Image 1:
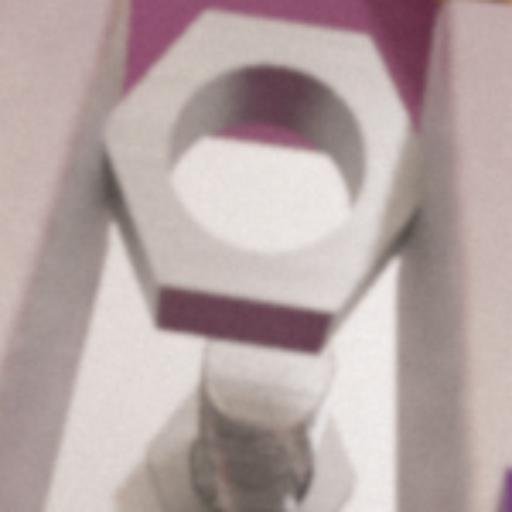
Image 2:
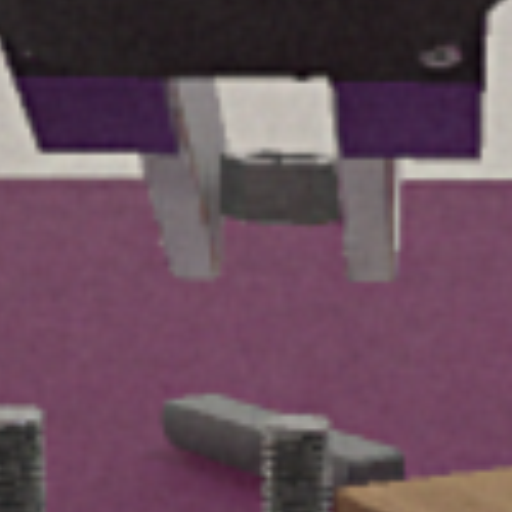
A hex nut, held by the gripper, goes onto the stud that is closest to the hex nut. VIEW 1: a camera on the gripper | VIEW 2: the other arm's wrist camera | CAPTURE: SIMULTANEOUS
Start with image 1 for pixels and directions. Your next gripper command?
Move the hex nut 2.2 mm to the right. Then guide it straight on.
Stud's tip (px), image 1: (269, 362)
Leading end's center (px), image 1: (256, 210)
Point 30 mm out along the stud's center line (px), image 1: (295, 211)
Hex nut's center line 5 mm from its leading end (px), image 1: (263, 178)
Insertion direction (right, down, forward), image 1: [-0.05, 0.51, 0.86]
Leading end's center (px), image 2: (283, 217)
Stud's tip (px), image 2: (297, 422)
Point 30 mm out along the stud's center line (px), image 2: (298, 211)
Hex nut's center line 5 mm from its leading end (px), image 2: (284, 181)
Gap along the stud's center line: 29.1 mm
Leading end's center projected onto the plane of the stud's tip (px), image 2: (282, 421)
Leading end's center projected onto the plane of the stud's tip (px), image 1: (239, 356)
